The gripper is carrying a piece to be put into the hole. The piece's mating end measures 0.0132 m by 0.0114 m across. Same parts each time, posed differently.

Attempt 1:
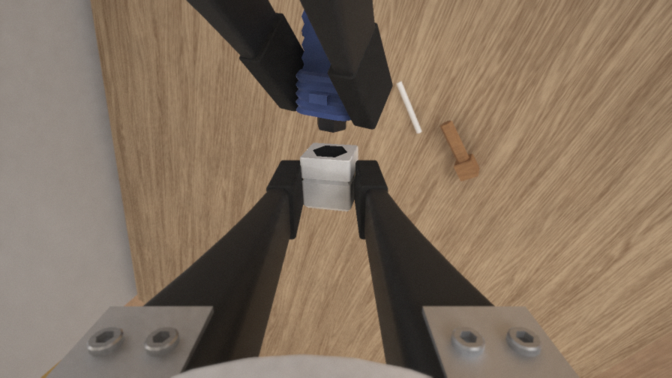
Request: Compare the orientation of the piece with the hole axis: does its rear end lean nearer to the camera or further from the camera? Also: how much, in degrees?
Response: 4° nearer

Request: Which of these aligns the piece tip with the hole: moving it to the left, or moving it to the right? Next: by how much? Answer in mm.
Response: 0.9 mm left

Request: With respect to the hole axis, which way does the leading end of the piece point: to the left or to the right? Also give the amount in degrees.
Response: 4° left
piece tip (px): [331, 127]
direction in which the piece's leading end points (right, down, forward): [-0.05, 0.86, 0.51]

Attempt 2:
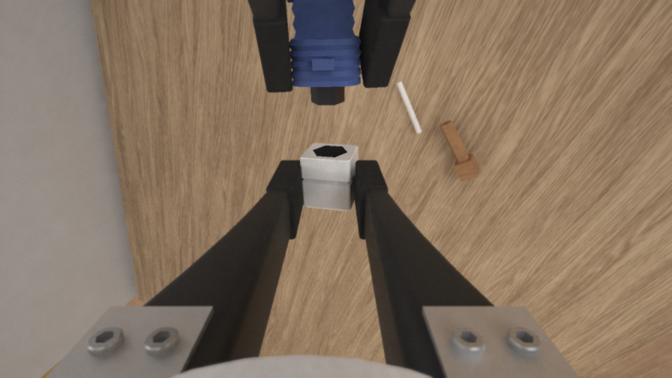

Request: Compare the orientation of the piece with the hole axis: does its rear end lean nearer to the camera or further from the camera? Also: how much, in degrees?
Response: 0°

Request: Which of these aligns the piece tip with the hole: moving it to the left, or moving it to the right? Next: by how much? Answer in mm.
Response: 0.2 mm right

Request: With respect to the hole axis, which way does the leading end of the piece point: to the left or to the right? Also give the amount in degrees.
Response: 0°
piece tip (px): [327, 102]
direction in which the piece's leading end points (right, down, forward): [0.02, 0.89, 0.45]

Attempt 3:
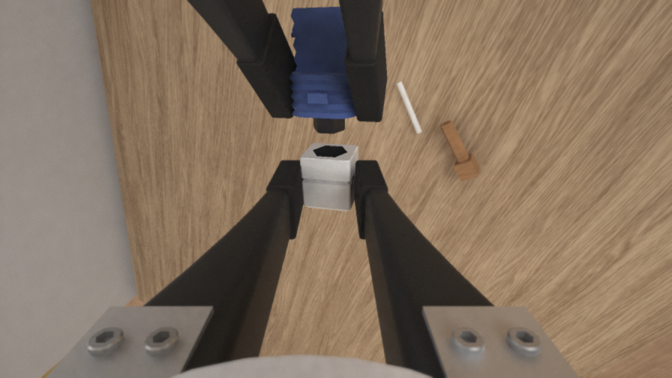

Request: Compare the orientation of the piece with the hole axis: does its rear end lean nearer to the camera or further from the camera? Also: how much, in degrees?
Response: 0°

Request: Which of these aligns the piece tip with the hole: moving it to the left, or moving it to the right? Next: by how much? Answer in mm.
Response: 0.0 mm

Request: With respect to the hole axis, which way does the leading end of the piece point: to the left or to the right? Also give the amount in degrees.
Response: 0°
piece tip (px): [329, 129]
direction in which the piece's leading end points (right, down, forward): [0.02, 0.89, 0.45]
